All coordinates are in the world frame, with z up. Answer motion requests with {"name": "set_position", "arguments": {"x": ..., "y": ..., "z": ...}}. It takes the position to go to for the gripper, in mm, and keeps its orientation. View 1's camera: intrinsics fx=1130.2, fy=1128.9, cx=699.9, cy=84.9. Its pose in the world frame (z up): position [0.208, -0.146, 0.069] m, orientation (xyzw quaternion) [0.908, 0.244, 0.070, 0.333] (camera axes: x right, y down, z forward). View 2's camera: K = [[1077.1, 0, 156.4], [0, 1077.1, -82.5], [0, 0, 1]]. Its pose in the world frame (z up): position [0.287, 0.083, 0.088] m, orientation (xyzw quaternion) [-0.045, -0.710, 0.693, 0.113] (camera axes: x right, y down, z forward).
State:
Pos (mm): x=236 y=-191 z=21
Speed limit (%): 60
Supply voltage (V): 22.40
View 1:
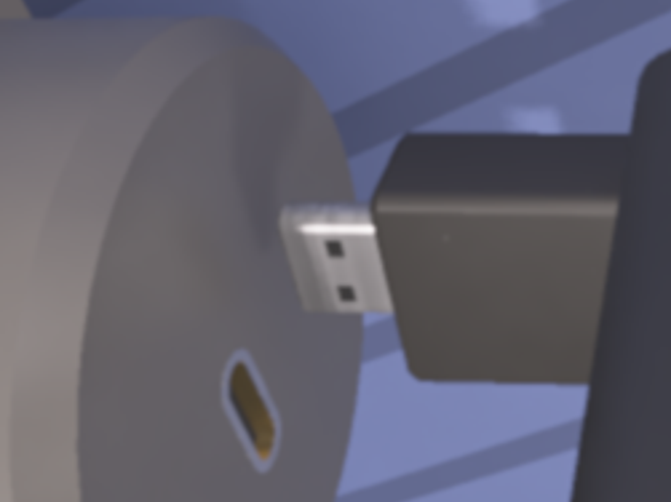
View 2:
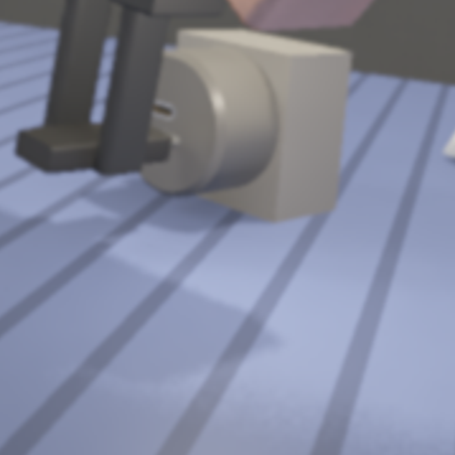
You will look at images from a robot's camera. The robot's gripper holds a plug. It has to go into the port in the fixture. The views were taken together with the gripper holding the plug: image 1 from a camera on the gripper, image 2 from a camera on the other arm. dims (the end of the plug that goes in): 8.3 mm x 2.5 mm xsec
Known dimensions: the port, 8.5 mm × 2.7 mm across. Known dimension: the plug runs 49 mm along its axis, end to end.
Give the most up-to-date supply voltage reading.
22.40 V

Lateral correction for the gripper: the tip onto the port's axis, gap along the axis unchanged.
{"name": "set_position", "arguments": {"x": 240, "y": -197, "z": 27}}

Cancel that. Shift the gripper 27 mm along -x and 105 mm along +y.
{"name": "set_position", "arguments": {"x": 209, "y": -86, "z": 21}}
